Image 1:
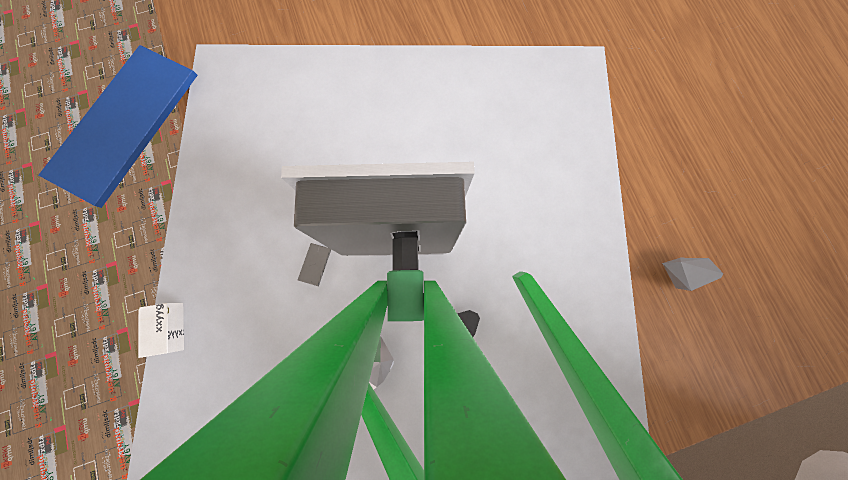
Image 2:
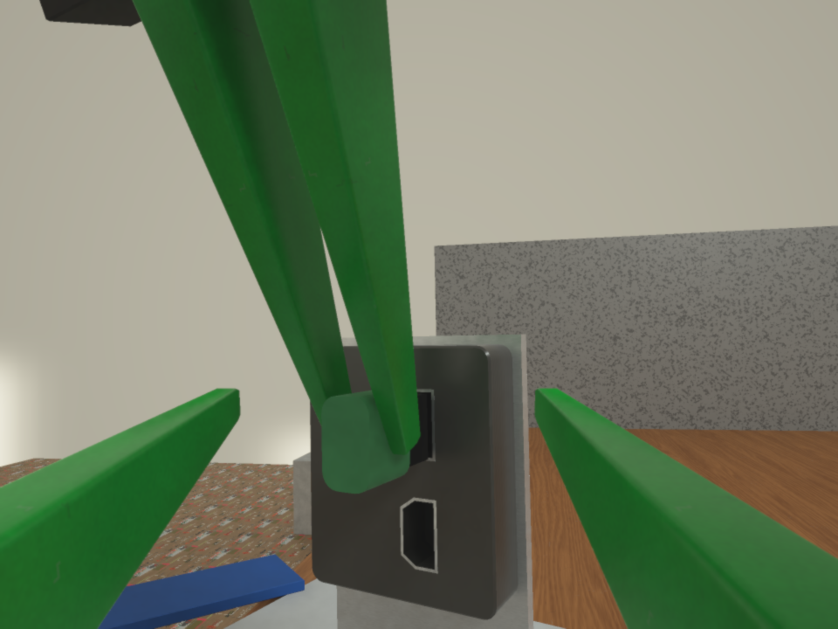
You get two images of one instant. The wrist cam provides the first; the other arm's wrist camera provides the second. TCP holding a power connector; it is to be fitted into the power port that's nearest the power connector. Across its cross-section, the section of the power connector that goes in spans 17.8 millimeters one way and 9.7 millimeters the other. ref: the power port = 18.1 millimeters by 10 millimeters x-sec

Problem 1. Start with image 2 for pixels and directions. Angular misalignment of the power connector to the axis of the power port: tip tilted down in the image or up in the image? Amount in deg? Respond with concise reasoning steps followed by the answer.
Tip at (412, 425)
30 mm back along its center line: (348, 443)
If it were straight, that would be at (348, 443)
The difference has a component of 0.0 px up in the image
At about 4.34 px/mm, that's 0.0 / 4.34 = 0.0 mm
Its tail end leans asin(0.0 / 30) = 0° that way
Answer: 0 degrees
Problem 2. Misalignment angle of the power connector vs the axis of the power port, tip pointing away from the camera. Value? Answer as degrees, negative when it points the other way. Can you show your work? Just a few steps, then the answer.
If it were straight, the power connector would be seen about 31° from end-on
It's seen about 31° from end-on
Its tail end leans 31 - 31 = 0°
Answer: 0
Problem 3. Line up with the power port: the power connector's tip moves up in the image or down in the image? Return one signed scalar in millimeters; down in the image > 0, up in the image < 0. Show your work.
Tip at (412, 425), power port at (416, 424)
Gap along the axis ≈ 2.1 mm
Pushed straight in, it lands at (416, 424)
Its miss has a component of 0.2 px down in the image
Scale that way ≈ 3.62 px/mm
Offset = 0.2 / 3.62 = 0.1 mm
Answer: -0.1
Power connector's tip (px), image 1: (405, 241)
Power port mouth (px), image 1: (405, 236)
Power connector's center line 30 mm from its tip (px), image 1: (406, 316)
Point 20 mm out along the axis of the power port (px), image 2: (377, 435)
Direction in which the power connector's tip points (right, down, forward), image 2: [0.49, 0.02, 0.87]
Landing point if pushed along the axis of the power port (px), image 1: (405, 236)
